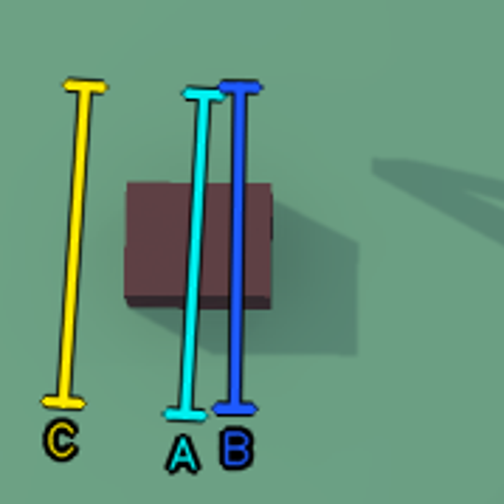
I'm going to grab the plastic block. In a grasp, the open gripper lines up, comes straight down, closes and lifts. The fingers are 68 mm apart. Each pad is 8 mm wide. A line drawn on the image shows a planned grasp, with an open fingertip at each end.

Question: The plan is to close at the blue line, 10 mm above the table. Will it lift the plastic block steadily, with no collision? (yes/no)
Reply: yes
